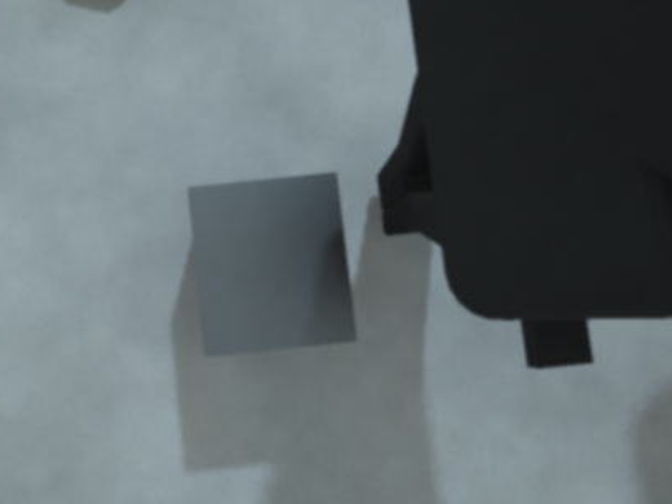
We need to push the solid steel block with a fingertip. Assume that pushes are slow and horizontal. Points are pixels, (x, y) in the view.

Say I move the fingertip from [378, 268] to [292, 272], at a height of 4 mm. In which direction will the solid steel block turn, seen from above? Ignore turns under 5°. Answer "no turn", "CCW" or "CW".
no turn
